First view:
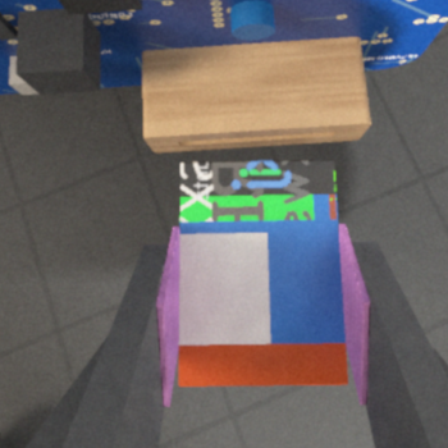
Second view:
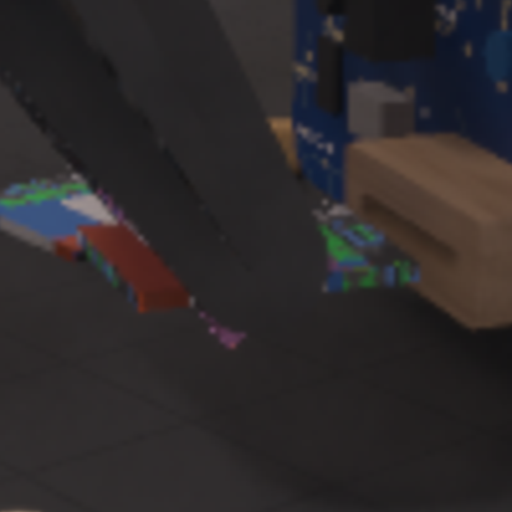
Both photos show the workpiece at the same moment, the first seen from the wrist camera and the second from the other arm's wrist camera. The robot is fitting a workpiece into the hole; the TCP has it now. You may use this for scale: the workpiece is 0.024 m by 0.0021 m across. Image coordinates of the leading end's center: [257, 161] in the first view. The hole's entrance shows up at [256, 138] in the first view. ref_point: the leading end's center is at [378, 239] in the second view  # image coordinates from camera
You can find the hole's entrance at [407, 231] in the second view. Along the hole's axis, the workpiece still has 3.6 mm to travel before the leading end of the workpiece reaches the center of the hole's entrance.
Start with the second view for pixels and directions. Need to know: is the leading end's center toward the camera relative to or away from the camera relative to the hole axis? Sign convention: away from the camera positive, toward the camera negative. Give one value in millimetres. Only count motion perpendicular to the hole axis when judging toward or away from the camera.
0.4
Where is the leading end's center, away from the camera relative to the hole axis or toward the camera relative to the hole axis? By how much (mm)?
0.4 mm away
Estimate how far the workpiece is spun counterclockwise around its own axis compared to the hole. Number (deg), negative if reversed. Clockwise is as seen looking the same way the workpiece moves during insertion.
0
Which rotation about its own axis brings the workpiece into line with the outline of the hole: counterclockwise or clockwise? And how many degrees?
0°
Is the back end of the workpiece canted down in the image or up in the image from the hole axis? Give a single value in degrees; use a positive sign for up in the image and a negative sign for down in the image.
1
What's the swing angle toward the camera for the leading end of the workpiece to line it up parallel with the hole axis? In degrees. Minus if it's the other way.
-2
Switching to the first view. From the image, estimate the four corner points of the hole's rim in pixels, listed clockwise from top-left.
[178, 142], [335, 132], [333, 135], [180, 145]
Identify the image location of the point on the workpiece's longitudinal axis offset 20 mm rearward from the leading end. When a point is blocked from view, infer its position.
[260, 295]
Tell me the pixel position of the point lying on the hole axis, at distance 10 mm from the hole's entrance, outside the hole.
[261, 202]
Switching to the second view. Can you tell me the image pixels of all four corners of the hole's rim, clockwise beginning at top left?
[362, 190], [457, 251], [456, 276], [361, 213]
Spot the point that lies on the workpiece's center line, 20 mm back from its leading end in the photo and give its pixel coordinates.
[210, 256]
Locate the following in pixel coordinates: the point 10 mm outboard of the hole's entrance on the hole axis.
[327, 241]
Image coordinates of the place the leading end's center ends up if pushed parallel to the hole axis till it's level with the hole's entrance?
[406, 236]
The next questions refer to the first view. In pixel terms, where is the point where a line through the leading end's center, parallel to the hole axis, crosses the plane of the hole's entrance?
[255, 139]
